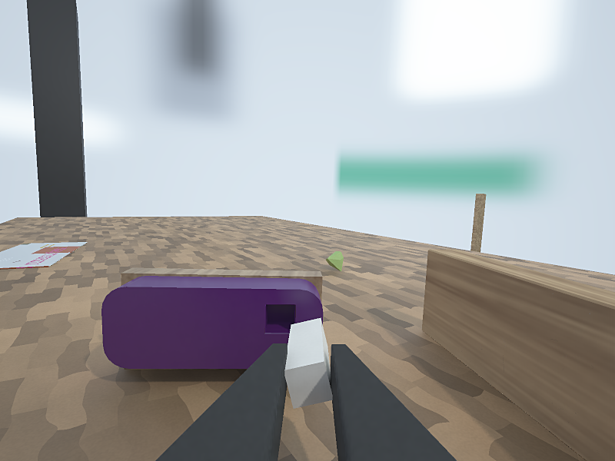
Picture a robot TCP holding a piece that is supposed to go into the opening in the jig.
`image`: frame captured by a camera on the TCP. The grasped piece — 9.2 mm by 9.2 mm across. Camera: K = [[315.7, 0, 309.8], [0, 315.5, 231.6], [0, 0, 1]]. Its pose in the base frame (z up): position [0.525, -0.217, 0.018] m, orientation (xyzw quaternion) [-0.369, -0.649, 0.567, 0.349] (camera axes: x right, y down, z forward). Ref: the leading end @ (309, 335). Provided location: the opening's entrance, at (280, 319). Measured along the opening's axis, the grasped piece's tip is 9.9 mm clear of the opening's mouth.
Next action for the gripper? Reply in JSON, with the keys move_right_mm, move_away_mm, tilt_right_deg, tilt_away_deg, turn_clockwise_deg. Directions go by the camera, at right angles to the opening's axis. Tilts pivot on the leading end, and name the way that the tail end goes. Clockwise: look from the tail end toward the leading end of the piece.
{"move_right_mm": -9.1, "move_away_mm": -1.6, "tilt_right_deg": 4, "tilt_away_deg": 1, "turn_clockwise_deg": 15}
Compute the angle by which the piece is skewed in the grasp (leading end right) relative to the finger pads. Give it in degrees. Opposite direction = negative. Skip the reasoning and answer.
0
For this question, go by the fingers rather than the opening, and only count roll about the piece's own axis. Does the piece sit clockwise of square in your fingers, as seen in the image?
No
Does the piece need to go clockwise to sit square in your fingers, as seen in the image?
Yes
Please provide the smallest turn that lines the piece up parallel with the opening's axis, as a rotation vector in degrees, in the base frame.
[0, 1, 4]
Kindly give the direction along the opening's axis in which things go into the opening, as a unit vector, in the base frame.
[-0.84, -0.54, 0.00]
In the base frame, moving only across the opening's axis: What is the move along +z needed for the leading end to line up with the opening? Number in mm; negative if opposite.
+1
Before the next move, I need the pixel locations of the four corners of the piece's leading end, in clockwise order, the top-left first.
(291, 324), (320, 317), (327, 346), (298, 353)
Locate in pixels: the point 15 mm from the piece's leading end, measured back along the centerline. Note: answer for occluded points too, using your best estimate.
(309, 360)
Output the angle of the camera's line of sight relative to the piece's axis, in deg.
24
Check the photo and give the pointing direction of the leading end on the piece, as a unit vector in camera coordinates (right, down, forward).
[0.00, -0.10, 1.00]
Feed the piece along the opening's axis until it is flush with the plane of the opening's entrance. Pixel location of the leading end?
(307, 322)
